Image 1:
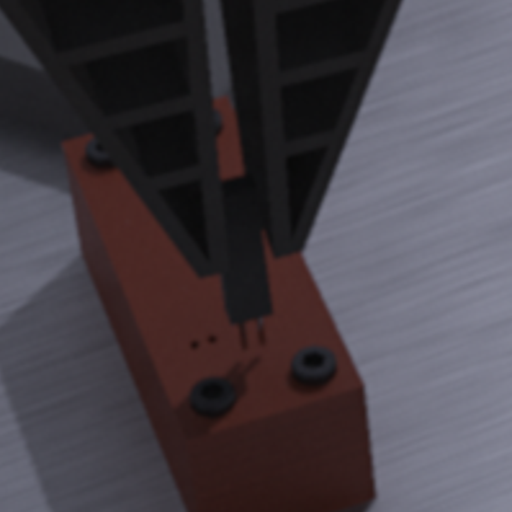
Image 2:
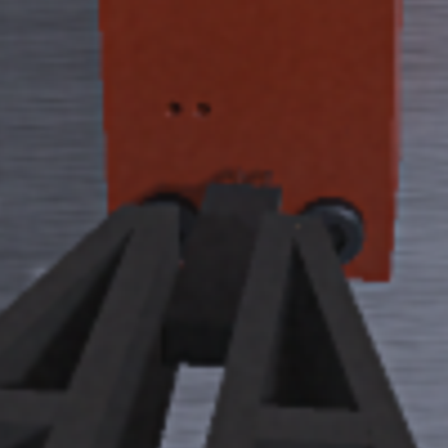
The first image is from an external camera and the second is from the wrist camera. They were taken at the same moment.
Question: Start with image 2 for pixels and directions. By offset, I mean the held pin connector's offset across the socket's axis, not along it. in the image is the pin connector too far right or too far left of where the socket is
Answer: too far right
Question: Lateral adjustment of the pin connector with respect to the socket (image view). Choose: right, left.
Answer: Left
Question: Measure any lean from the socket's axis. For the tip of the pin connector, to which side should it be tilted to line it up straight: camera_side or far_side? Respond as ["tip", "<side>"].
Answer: ["tip", "camera_side"]
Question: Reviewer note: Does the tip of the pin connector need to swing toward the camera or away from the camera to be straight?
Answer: The tip needs to swing 5.3° toward the camera.
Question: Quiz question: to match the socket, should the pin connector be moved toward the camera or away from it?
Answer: Toward it
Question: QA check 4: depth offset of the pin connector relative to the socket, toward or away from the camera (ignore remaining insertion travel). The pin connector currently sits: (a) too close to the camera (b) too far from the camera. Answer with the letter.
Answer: b
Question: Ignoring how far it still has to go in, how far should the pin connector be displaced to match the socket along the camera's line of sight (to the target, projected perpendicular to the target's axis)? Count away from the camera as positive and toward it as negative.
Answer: -3.3 mm
